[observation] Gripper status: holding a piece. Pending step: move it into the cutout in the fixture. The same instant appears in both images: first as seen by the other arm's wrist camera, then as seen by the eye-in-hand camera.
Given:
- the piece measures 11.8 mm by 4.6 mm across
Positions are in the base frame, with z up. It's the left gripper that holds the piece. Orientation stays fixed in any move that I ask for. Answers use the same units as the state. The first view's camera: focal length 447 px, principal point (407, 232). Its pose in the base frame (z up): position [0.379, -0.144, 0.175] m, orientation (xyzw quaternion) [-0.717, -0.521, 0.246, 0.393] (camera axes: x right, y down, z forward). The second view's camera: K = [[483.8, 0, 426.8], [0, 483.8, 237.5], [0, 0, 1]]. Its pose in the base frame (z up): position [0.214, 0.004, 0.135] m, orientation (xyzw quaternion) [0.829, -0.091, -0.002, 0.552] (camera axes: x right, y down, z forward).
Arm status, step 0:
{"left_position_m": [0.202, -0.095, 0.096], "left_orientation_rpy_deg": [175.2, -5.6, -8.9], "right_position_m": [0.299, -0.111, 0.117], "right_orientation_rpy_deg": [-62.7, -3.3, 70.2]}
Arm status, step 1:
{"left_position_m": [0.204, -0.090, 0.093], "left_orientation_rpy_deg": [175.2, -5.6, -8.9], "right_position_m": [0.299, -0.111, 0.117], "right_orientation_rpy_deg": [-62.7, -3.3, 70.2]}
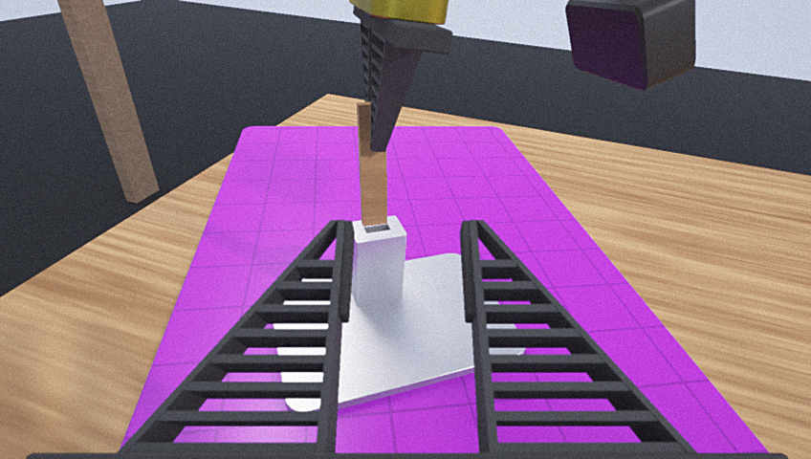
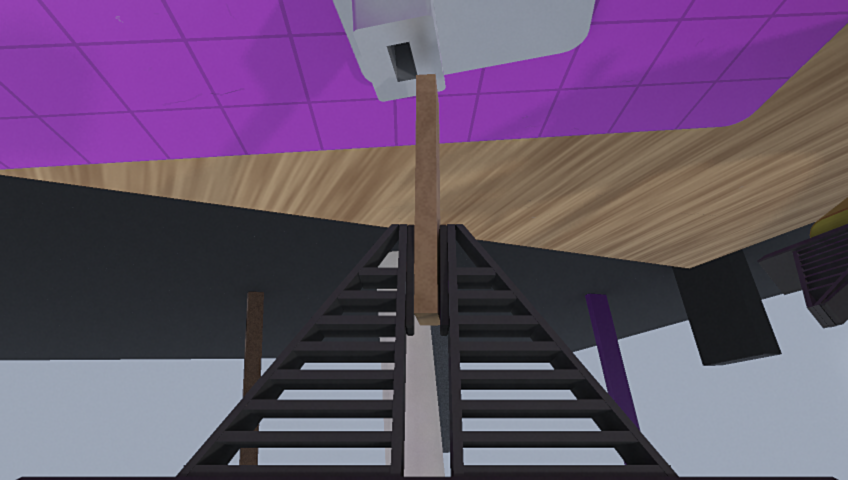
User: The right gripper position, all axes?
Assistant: [0.299, -0.111, 0.117]
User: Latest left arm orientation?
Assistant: [175.2, -5.6, -8.9]
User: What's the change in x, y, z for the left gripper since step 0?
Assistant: [0.002, 0.005, -0.003]
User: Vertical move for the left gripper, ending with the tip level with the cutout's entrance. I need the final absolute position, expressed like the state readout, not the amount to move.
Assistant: [0.204, -0.090, 0.086]
